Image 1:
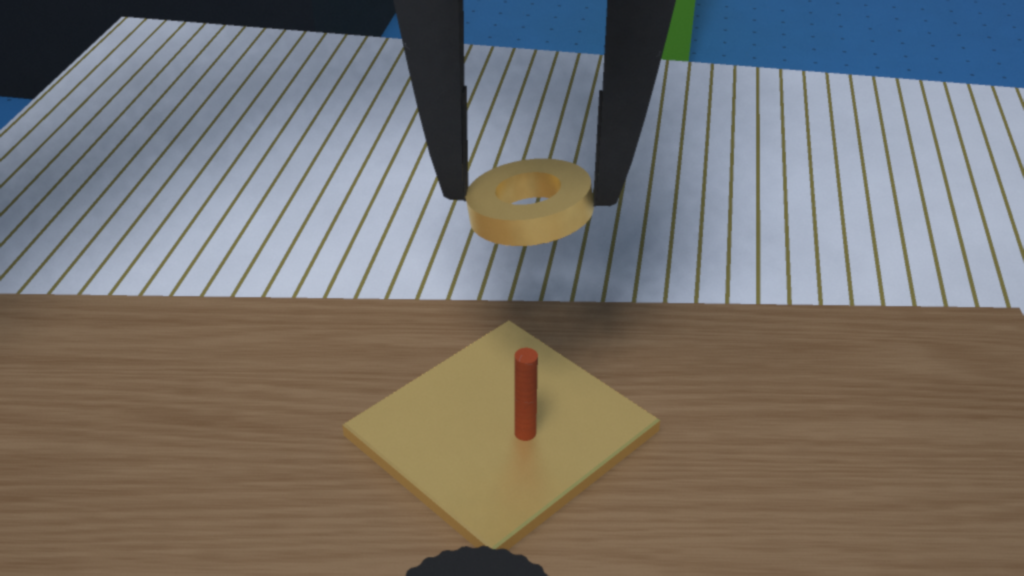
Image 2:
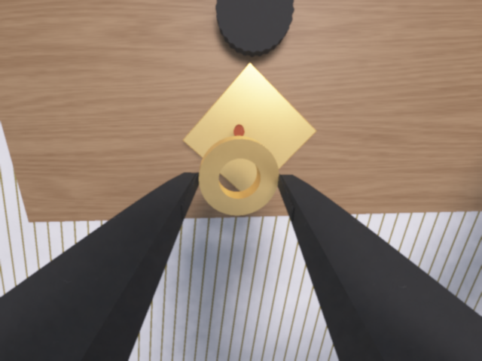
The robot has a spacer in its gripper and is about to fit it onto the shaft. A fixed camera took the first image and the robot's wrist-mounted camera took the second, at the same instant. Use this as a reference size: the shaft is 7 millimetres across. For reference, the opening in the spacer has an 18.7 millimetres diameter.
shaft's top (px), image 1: (526, 355)
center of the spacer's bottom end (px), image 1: (531, 213)
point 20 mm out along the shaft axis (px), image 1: (526, 303)
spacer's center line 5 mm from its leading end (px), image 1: (529, 198)
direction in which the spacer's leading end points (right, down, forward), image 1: [0.13, 0.83, 0.55]
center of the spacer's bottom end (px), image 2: (237, 173)
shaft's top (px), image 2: (238, 131)
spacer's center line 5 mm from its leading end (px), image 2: (238, 176)
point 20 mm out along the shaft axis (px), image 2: (238, 134)
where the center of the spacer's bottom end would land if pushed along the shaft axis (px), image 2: (238, 159)
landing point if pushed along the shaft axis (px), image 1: (530, 318)
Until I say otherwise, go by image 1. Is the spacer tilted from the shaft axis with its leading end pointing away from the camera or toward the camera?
toward
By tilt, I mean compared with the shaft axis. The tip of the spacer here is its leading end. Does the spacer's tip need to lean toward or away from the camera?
It needs to lean away from the camera.
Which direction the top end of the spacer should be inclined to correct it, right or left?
It should be inclined to the right.
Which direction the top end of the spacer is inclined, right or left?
It is inclined to the left.
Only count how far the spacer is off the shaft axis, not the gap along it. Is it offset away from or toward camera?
Away
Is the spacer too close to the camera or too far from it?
Too far
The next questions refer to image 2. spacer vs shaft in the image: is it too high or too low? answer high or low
low
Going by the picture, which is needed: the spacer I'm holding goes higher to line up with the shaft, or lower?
higher
